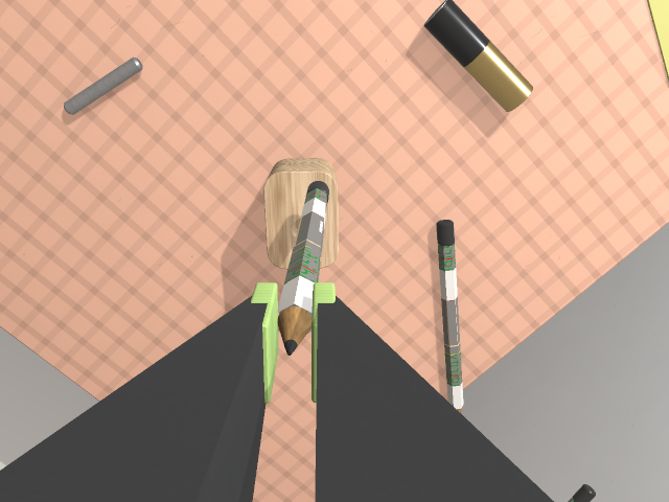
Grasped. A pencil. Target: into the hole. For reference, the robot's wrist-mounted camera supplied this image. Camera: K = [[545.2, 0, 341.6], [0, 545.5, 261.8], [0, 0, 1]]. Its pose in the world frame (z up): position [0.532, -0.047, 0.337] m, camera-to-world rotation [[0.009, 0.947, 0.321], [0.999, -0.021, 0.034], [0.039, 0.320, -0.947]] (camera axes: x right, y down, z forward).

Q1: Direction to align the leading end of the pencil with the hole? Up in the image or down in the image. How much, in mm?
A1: down, 24 mm
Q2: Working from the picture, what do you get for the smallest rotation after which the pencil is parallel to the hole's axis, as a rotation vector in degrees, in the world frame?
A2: [-3, -4, 0]
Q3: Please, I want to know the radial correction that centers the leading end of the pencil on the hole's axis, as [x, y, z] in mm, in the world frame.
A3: [23.6, -7.6, 0.0]
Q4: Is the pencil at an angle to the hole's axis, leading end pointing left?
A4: no
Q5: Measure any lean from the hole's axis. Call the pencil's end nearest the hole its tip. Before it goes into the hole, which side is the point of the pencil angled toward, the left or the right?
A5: It's angled toward the right.
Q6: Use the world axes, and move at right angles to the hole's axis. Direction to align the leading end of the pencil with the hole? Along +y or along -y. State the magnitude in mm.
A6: -y, 8 mm
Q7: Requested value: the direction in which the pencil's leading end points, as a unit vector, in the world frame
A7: [-0.06, 0.05, -1.00]
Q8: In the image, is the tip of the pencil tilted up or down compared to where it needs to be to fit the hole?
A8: up
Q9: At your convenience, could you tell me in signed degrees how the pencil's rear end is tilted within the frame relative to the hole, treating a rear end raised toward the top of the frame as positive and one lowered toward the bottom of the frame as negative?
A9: -4°
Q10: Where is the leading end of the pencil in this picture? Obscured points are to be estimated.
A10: (318, 190)
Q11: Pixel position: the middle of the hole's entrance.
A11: (304, 230)
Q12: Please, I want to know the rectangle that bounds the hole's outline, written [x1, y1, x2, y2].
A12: [291, 217, 317, 243]
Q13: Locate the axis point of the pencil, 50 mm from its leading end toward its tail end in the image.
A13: (312, 225)
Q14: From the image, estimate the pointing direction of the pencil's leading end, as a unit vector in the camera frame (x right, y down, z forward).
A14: [0.01, -0.38, 0.92]
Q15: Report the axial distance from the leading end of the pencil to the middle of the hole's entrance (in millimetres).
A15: 17 mm
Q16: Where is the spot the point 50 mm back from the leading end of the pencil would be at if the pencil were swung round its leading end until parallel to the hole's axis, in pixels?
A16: (318, 216)
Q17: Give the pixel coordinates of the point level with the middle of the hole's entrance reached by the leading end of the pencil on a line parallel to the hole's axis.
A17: (318, 184)
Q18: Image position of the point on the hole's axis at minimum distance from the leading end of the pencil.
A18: (303, 240)
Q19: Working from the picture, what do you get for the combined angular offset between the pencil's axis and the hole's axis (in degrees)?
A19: 5°
